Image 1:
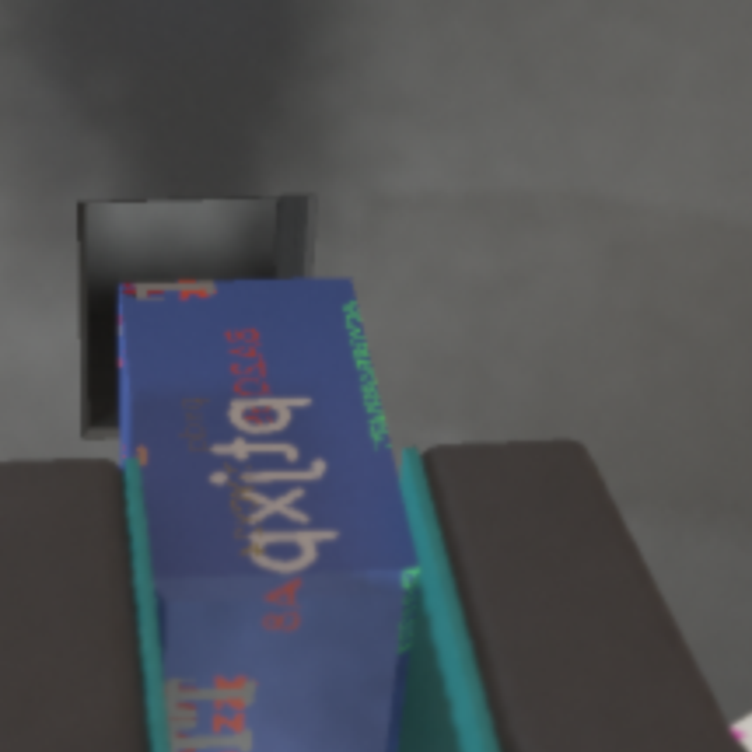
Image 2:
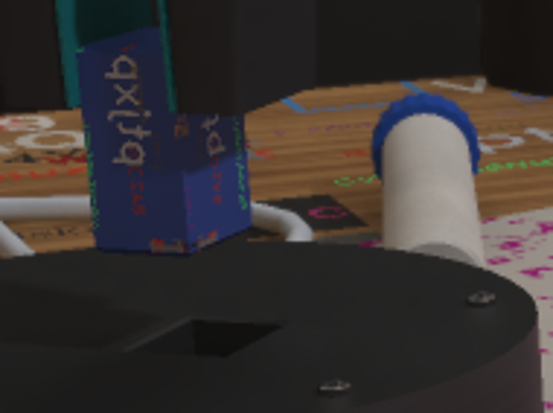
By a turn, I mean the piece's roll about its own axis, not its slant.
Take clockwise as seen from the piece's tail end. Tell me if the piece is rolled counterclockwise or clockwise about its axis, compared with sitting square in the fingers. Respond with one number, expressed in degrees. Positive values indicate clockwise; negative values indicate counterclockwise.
0.0
